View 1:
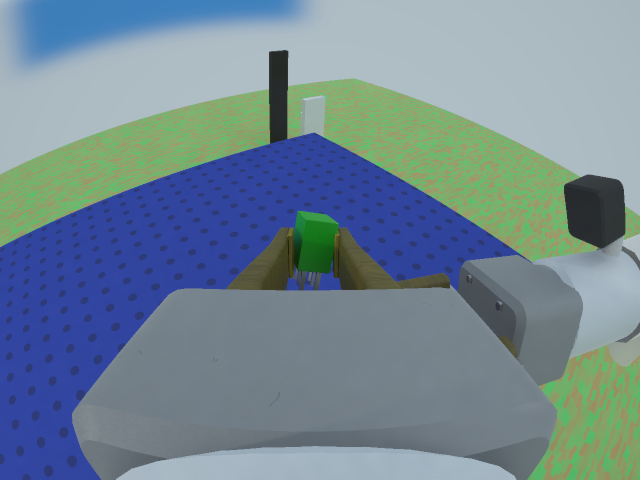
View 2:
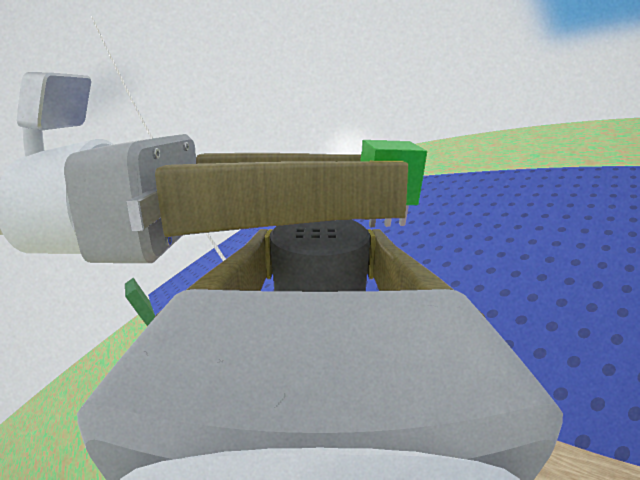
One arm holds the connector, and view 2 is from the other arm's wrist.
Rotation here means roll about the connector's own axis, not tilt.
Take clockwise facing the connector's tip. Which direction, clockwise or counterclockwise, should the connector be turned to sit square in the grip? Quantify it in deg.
counterclockwise, 12 degrees
